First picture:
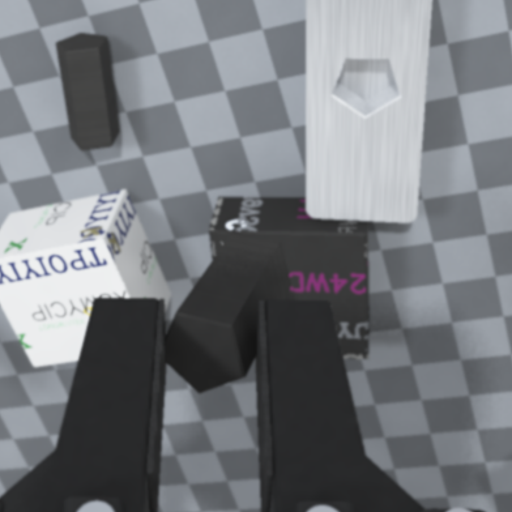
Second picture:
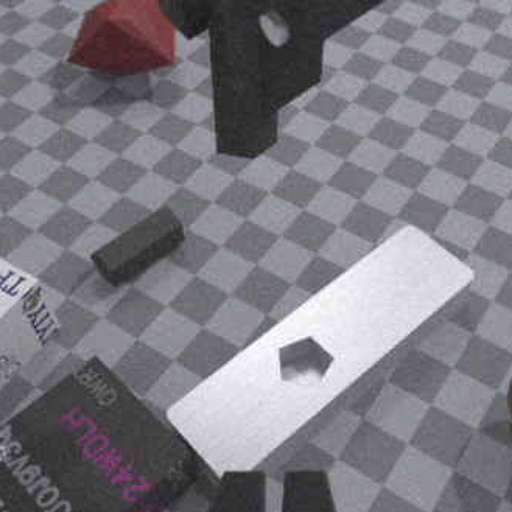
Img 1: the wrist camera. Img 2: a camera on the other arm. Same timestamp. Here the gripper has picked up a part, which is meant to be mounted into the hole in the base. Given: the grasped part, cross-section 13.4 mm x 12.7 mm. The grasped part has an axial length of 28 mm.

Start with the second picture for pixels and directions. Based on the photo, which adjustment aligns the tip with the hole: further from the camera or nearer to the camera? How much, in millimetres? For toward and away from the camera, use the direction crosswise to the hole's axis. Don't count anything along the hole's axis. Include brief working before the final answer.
The second picture: tip at [244, 143], hole at [304, 361]
The first picture: tip at [254, 264], hole at [366, 86]
Let g be the gap along the axis, d the offset away from the second picture's camera, and s the offset to the right in the second picture
s ≈ -11.6 mm
In the second picture it looks 45.8 mm out along the axis: 0.5 g + 0.87 d + 0.05 s = 45.8
In the first picture it looks 30.7 mm out along the axis: 0.43 g - 0.57 d - 0.7 s = 30.7
Solving: g = 69.9 mm, d = 13.1 mm
Answer: 13.1 mm nearer

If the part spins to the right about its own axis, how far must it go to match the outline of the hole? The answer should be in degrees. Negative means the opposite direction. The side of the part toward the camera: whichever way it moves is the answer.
4

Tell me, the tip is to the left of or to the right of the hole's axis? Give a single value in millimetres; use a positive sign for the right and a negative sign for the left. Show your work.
Tip at [244, 143], hole at [304, 361]
Gap along the axis ≈ 70.1 mm
Pushed straight in, it lands at [261, 323]
Its miss has a component of 41.2 px to the left
Scale that way ≈ 3.56 px/mm
Offset = 41.2 / 3.56 = 11.6 mm
Answer: -11.6

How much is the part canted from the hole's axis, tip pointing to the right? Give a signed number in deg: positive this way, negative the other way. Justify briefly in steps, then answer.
Tip at [244, 143]
10 mm back along its center line: [242, 100]
If it were straight, that would be at [240, 107]
The difference has a component of 1.9 px to the right
At about 4.97 px/mm, that's 1.9 / 4.97 = 0.4 mm
Its rear end leans asin(0.4 / 10) = 2° that way, so its tip points to the left
Answer: -2

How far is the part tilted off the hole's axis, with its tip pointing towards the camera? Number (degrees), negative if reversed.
13

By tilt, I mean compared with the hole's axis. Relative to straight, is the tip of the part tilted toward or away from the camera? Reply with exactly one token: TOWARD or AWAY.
TOWARD

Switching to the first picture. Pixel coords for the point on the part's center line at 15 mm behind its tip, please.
[228, 308]

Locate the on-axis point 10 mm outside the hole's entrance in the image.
[365, 105]

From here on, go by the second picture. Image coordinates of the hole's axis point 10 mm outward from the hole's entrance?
[304, 342]

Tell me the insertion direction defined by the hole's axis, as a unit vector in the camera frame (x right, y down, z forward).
[0.00, 0.60, 0.80]

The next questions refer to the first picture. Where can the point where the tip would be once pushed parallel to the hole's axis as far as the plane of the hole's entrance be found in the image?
[290, 86]

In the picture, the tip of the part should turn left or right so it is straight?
left

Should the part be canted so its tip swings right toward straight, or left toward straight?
Left
